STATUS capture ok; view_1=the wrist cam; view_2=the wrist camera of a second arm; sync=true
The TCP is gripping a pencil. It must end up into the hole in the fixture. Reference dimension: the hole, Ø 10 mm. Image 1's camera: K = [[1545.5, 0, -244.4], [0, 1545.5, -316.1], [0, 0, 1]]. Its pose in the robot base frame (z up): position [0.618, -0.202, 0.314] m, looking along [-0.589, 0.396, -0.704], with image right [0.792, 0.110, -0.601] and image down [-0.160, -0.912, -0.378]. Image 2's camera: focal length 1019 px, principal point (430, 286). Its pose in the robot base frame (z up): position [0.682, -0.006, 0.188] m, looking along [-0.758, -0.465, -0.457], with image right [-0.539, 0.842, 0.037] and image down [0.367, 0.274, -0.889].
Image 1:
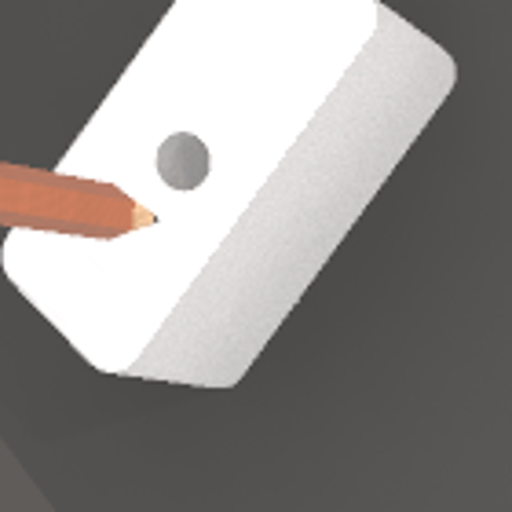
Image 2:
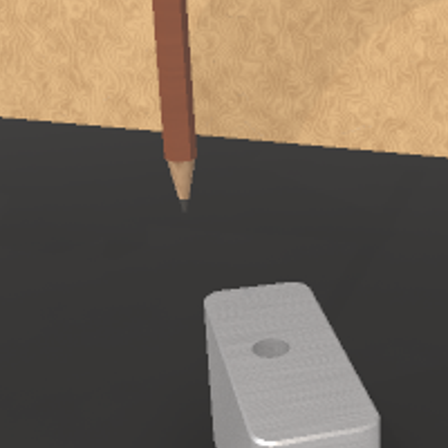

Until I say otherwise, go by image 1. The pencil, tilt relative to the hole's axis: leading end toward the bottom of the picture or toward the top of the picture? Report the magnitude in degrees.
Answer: 4° up

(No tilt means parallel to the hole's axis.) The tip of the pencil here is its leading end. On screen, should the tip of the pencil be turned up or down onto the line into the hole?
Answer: down

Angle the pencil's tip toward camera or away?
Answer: away

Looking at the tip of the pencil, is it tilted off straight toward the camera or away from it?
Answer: Toward

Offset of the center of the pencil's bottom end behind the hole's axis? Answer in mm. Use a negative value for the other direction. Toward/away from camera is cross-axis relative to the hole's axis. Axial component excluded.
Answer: -17

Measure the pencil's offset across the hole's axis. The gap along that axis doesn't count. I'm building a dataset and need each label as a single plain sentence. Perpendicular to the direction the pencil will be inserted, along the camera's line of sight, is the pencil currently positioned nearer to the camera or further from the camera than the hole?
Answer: It is positioned nearer to the camera.
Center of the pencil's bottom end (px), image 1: (157, 219)
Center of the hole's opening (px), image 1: (182, 161)
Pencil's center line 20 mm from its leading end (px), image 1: (88, 208)
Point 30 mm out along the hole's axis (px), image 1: (106, 131)
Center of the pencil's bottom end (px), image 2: (184, 211)
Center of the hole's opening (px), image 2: (270, 348)
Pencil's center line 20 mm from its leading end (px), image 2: (179, 131)
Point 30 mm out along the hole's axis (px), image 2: (266, 245)
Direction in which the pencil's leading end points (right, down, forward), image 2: [-0.02, 0.92, 0.38]
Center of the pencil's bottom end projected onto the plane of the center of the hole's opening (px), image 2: (196, 352)
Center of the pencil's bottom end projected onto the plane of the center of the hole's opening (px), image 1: (259, 252)
